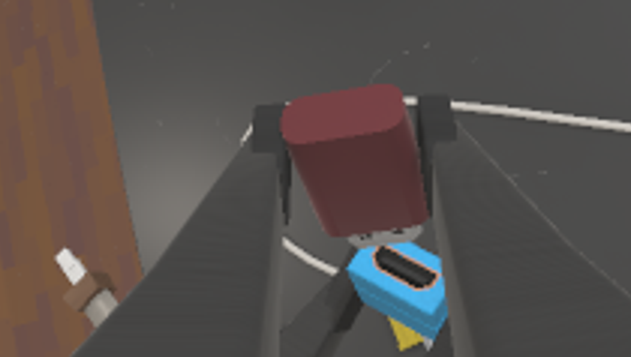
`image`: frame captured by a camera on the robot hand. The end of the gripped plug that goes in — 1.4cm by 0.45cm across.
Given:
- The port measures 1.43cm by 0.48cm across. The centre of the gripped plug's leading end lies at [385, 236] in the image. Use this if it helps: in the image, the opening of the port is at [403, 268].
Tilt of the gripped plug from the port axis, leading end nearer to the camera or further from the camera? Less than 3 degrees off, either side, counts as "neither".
Nearer
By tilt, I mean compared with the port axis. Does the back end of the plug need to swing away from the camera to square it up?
No
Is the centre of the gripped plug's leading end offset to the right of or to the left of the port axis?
Left
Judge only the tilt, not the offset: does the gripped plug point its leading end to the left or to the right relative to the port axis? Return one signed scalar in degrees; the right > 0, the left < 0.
1
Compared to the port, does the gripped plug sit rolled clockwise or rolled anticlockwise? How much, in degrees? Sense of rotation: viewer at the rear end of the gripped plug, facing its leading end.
38 degrees anticlockwise
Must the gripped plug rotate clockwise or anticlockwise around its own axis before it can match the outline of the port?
Clockwise
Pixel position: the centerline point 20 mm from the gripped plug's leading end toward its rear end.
[364, 177]
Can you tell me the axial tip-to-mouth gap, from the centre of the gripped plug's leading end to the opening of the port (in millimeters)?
21.6
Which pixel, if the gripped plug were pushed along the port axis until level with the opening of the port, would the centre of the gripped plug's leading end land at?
[399, 275]
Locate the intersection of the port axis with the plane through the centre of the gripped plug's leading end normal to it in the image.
[390, 229]
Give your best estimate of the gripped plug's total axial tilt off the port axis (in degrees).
10
